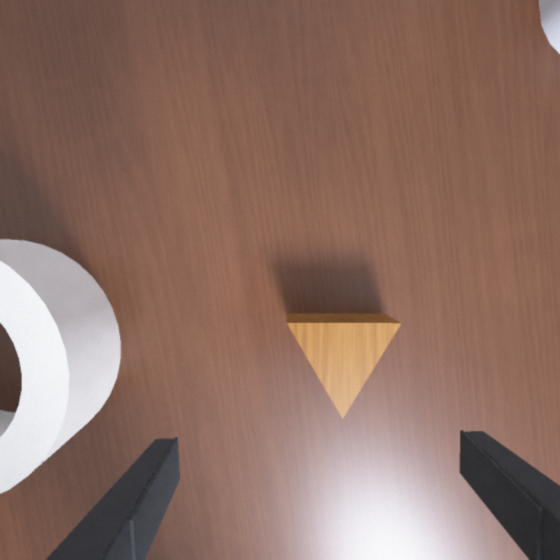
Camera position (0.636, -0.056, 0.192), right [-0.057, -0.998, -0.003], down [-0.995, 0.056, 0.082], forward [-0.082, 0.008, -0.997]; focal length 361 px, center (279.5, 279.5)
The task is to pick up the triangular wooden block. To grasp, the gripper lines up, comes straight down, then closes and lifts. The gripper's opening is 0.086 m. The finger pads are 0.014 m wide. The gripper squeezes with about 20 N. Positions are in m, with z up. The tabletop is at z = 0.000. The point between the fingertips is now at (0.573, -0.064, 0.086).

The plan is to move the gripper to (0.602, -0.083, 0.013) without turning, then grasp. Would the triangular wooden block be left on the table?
No

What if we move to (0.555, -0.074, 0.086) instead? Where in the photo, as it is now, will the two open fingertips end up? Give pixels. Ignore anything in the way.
(215, 511) and (492, 504)

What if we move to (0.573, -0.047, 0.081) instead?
(131, 451) and (398, 444)

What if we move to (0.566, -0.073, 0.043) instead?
(230, 413) and (432, 408)
